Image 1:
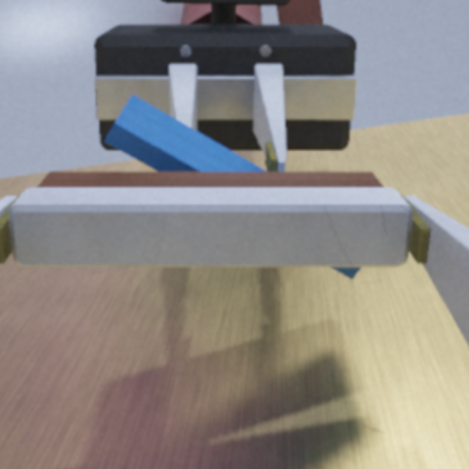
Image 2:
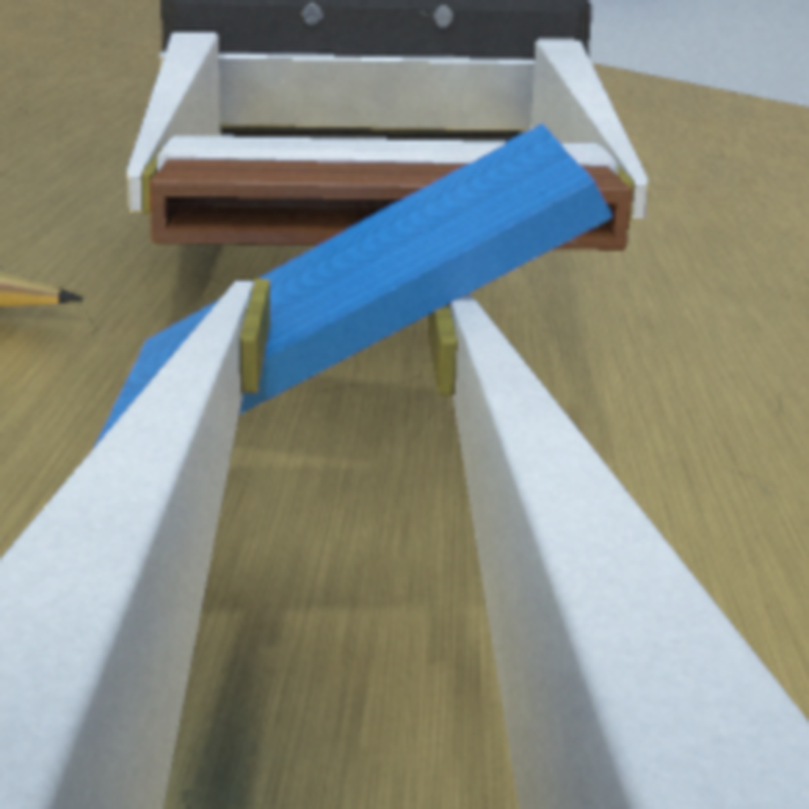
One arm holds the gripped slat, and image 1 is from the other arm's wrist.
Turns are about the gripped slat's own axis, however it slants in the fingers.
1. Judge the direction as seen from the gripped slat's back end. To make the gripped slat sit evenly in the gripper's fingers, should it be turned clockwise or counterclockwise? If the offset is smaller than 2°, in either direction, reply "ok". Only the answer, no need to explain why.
clockwise
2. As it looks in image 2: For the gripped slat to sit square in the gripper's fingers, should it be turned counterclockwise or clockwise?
clockwise
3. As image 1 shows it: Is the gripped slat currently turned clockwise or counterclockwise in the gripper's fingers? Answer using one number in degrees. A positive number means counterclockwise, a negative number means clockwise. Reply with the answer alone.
-31
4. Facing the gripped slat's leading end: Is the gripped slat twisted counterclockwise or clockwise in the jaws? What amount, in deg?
31° clockwise
